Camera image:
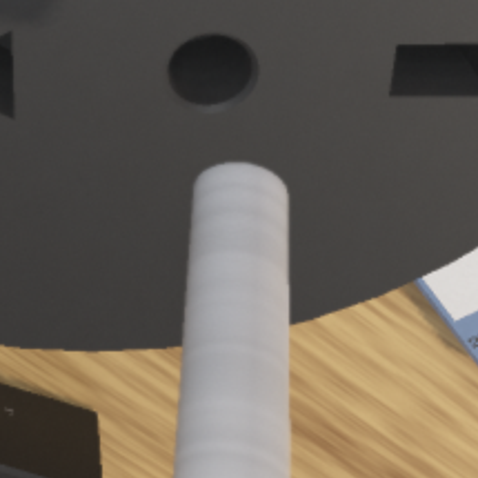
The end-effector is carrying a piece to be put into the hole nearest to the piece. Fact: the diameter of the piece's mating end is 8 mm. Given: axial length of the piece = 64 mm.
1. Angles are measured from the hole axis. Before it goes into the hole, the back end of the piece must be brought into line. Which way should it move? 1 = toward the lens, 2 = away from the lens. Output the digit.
1

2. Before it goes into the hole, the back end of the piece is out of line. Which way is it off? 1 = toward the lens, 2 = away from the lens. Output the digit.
2

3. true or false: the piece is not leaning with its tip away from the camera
true

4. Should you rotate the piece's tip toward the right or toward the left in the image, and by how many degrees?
Toward the left, 13°

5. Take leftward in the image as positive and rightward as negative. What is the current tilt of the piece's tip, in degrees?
-13°

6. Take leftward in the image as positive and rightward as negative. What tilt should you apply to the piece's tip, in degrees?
13°
